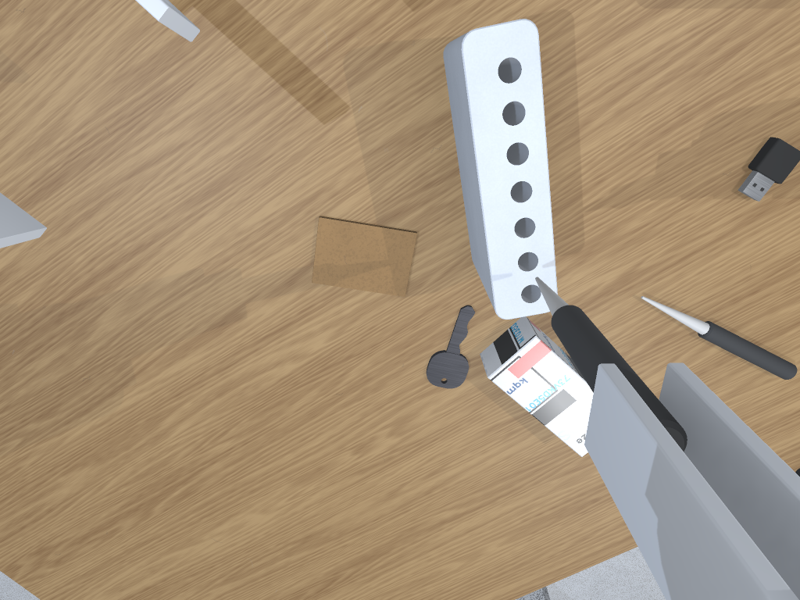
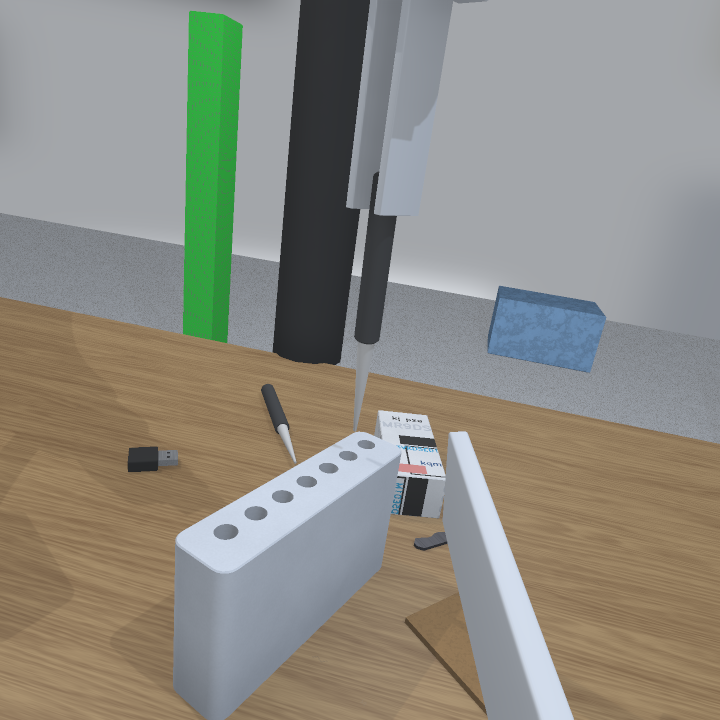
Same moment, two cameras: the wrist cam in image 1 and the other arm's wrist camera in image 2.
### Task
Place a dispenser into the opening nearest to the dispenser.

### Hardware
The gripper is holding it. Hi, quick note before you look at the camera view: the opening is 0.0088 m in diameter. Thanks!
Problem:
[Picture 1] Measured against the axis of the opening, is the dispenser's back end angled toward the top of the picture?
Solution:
yes

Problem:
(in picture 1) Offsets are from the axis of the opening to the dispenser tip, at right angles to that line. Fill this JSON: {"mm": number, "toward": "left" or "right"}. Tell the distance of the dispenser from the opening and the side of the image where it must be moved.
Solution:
{"mm": 1.0, "toward": "left"}

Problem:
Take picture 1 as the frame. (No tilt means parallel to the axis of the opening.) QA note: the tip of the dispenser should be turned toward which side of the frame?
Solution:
Left

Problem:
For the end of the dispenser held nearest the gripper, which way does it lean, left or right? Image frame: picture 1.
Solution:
left

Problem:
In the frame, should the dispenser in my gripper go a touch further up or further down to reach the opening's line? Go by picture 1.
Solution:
up

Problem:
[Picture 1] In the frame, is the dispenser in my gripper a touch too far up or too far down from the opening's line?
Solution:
down

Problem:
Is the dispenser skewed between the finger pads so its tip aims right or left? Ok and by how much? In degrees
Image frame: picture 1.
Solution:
right, 3°
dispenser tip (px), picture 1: (537, 278)
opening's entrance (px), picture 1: (528, 261)
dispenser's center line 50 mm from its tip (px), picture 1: (570, 323)
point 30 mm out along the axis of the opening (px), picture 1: (547, 288)
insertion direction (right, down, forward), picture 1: [-0.02, -0.40, 0.92]
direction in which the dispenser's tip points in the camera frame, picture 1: [0.04, -0.33, 0.94]
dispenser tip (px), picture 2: (354, 430)
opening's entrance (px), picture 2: (348, 455)
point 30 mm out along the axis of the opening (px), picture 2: (356, 397)
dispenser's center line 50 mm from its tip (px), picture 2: (367, 332)
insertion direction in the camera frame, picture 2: [-0.13, 0.93, 0.35]
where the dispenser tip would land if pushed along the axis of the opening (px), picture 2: (351, 453)
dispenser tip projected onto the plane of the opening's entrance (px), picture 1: (529, 268)

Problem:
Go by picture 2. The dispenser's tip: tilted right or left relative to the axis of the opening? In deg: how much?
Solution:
right, 1°

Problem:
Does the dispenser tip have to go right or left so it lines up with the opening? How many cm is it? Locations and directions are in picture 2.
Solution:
left, 0.13 cm
